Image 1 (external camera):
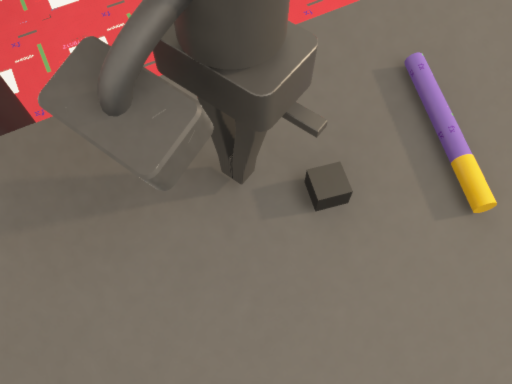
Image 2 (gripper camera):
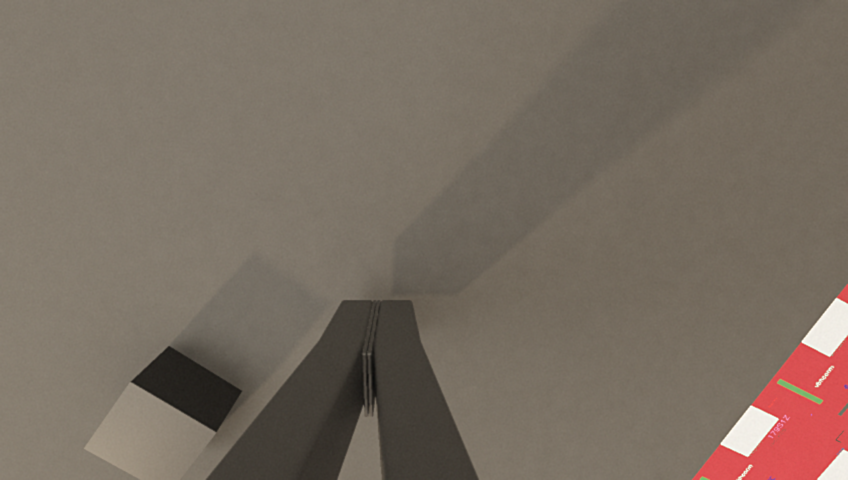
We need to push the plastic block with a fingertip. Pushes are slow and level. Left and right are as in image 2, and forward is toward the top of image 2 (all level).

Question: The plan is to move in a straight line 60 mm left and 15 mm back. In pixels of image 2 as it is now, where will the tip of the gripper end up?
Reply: (164, 378)

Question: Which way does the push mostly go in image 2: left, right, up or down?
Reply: left

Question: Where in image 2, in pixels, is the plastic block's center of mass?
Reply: (168, 417)

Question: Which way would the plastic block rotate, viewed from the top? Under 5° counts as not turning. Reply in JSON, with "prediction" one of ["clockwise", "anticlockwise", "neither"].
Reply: {"prediction": "anticlockwise"}
